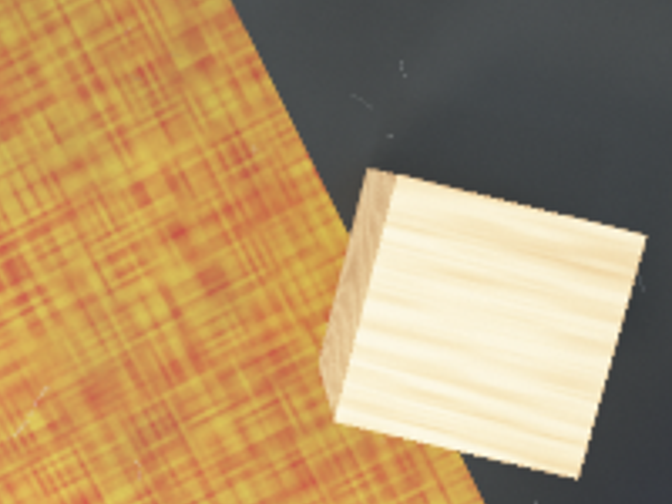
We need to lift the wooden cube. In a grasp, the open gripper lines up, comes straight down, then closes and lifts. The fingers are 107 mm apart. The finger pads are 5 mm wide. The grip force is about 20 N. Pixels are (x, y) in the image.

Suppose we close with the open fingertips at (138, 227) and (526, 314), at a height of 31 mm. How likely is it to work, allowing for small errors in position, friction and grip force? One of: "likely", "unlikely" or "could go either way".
unlikely
